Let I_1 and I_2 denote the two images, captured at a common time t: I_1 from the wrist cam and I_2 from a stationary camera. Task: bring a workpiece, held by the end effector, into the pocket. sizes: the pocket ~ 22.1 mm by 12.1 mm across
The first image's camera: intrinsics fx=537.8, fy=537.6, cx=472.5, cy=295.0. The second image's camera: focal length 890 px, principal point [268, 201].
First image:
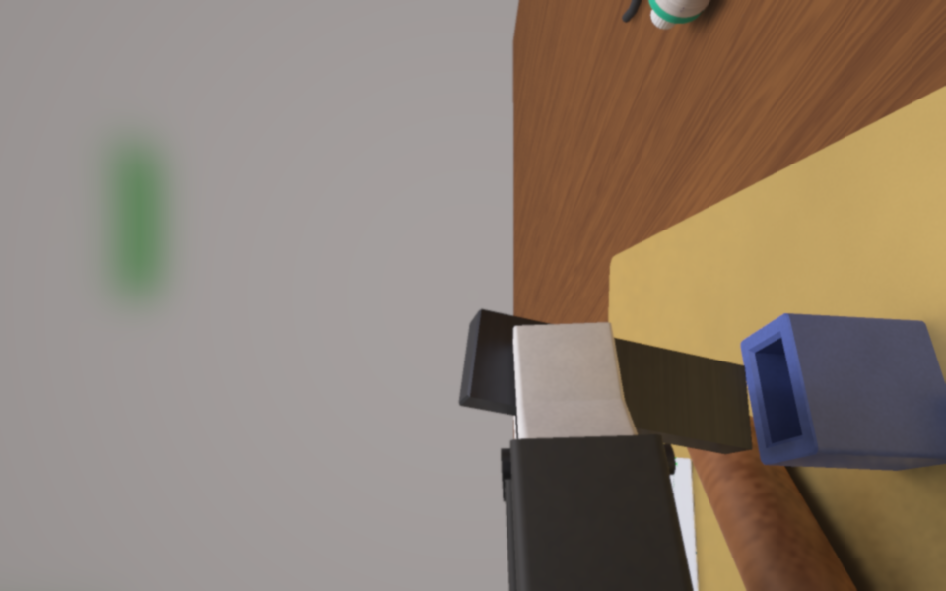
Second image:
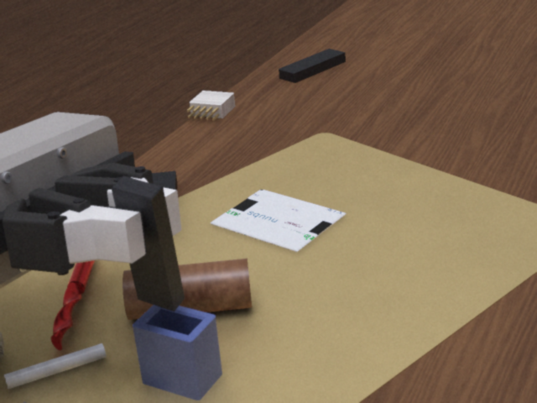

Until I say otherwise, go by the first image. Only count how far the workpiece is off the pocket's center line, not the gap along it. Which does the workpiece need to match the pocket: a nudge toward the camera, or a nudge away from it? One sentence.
It needs a nudge away from the camera.
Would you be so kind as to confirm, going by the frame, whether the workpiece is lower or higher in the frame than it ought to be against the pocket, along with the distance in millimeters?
Lower, 4.9 mm
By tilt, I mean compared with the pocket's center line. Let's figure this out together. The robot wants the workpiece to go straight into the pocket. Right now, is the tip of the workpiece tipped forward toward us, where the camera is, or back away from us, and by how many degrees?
Back away from us, 9 degrees.
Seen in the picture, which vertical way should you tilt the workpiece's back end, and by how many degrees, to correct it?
Down, 8°
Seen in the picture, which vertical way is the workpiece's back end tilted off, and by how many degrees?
Up, 8°
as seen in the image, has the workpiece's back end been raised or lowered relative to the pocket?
it's been raised.
